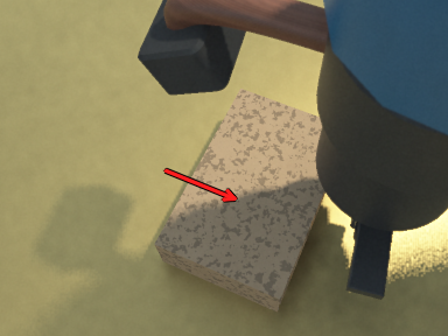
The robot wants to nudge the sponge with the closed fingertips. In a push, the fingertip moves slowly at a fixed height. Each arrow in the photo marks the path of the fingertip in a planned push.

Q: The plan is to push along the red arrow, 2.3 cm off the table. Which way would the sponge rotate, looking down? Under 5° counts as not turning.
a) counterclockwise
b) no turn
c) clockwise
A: a
